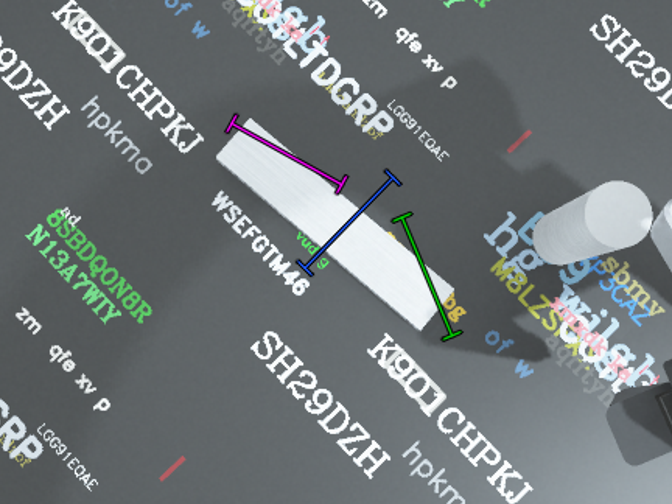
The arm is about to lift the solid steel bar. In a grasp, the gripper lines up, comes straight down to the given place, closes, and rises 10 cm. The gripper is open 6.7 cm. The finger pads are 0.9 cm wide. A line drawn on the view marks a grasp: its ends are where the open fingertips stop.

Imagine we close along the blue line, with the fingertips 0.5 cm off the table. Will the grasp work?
Yes.
